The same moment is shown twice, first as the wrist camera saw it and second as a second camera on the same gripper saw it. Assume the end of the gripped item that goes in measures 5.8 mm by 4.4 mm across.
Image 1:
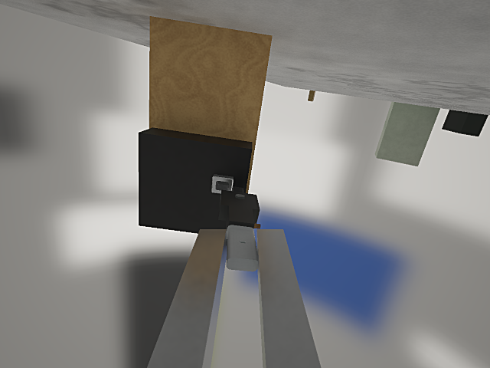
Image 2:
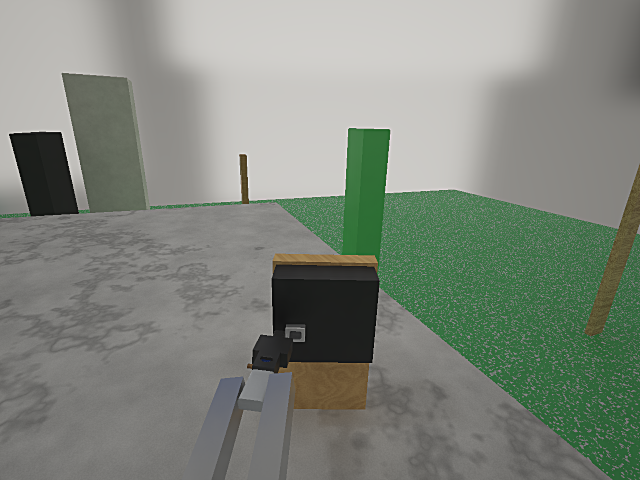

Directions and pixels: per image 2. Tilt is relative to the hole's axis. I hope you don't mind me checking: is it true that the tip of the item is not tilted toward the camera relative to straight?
Yes

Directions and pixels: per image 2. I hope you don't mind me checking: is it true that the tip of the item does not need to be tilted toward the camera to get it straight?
No

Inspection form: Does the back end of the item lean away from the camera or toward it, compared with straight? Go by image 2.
The back end leans 4° toward the camera.

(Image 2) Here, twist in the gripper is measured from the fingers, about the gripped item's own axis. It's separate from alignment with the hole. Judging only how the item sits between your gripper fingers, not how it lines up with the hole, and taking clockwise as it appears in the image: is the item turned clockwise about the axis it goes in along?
Yes

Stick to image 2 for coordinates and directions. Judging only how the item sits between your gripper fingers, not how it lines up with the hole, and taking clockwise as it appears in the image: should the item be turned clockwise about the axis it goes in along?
No

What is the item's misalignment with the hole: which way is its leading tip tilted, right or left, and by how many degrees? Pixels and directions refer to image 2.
Right, 6 degrees

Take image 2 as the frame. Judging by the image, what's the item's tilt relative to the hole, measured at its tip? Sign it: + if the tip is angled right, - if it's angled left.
6°

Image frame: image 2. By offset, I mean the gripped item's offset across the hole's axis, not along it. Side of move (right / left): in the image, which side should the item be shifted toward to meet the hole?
Right

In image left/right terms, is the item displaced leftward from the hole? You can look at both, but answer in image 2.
Yes
